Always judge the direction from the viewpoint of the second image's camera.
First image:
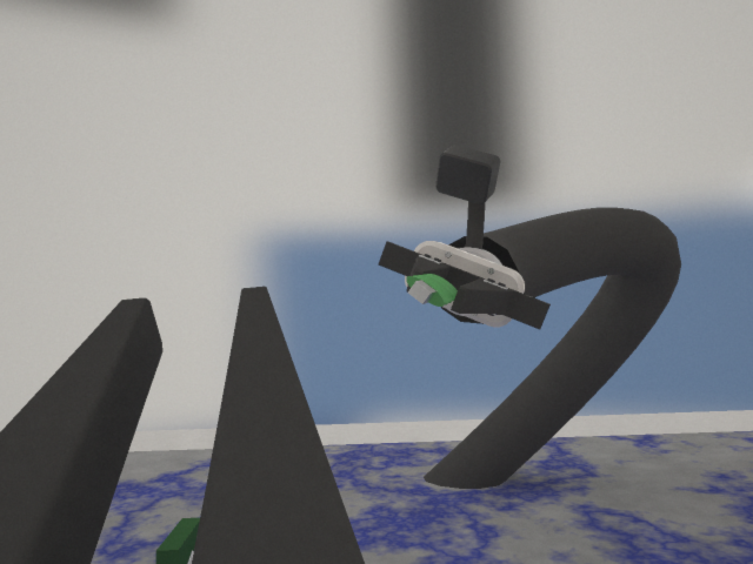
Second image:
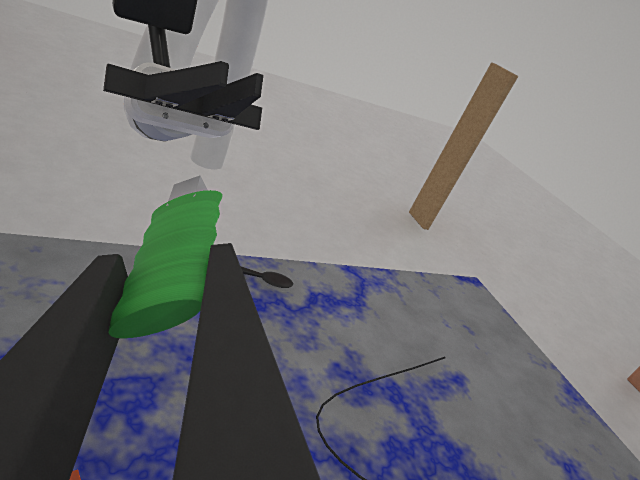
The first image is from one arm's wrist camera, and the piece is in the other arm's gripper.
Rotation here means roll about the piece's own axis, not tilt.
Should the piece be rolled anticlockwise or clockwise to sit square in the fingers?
Clockwise

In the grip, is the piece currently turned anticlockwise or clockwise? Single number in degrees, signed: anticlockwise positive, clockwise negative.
+15

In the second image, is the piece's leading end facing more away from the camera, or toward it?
Away
